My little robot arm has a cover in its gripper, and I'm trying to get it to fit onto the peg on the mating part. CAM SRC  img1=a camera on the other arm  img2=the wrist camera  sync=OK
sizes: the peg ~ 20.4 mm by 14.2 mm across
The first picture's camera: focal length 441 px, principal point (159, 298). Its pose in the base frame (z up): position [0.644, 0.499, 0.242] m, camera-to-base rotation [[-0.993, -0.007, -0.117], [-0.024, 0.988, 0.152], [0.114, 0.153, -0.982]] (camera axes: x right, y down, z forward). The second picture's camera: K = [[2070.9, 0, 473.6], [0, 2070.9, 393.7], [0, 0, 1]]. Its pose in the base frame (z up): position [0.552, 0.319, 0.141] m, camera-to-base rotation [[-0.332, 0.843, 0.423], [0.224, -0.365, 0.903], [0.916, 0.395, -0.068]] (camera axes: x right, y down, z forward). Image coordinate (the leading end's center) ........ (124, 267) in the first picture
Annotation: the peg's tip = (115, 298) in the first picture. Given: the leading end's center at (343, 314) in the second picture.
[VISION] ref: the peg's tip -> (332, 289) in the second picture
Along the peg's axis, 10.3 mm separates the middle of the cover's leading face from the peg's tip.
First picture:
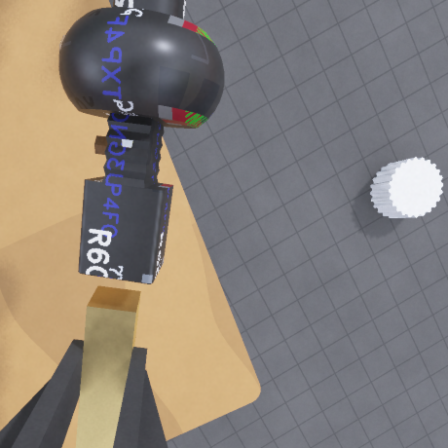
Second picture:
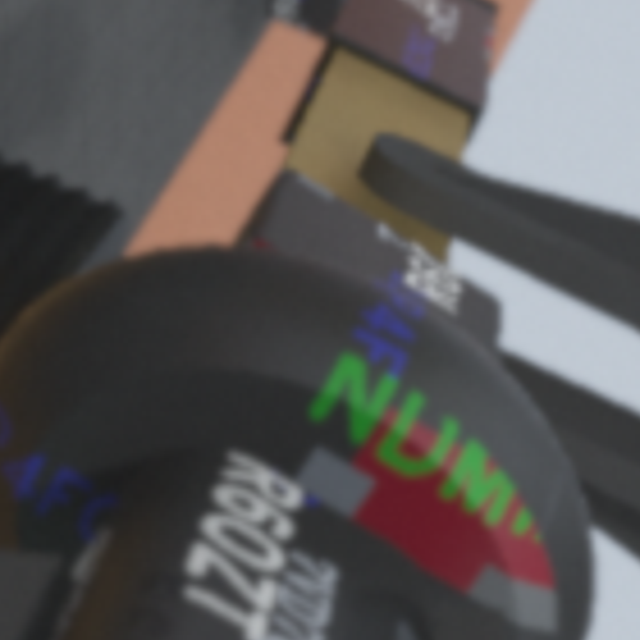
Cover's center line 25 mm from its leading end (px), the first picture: (133, 180)
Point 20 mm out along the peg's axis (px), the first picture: (122, 233)
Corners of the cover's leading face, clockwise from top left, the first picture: (76, 273), (101, 253), (163, 262), (152, 285)
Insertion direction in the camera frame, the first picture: [-0.12, 0.94, 0.31]
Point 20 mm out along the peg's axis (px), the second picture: (312, 354)
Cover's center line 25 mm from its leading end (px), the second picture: (318, 403)
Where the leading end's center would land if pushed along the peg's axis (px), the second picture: (351, 282)
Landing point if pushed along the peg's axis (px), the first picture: (120, 300)

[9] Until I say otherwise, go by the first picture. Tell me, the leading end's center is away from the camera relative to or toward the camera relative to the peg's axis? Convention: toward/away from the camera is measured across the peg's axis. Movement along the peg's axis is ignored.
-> Toward

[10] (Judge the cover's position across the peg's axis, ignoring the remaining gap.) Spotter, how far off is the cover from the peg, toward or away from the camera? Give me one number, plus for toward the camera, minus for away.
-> +1.7 mm

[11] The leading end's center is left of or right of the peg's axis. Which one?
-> Right

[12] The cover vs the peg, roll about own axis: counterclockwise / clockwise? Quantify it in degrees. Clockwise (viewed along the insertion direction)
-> 6° clockwise

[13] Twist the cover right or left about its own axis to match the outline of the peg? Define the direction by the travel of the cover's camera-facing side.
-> Right

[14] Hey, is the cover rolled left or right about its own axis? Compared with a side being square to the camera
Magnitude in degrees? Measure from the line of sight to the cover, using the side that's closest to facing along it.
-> 10° left

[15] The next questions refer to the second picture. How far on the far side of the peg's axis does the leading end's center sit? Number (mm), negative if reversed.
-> -1.4

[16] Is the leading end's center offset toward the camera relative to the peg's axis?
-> Yes
